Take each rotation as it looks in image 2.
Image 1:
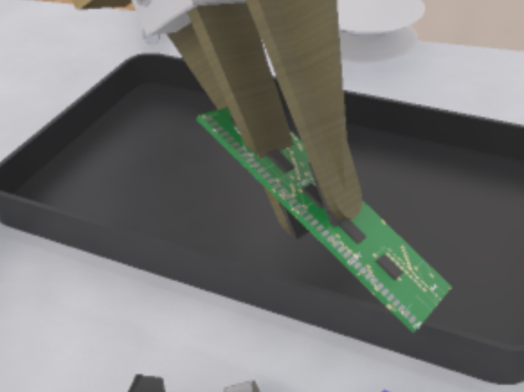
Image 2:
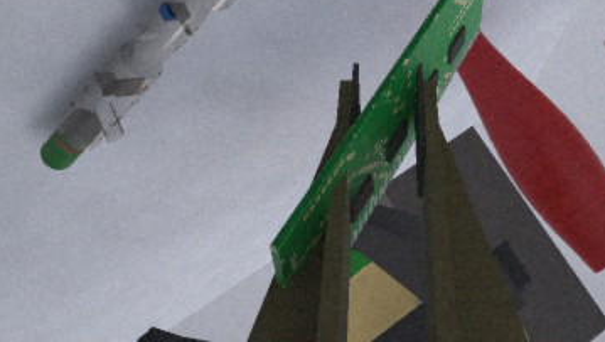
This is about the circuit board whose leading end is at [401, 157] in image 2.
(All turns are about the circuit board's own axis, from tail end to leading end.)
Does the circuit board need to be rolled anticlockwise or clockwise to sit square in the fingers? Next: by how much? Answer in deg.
29° anticlockwise

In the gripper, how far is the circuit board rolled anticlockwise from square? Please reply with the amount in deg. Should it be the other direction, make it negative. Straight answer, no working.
-29

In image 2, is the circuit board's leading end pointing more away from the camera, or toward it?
away

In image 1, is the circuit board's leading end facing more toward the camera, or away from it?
toward
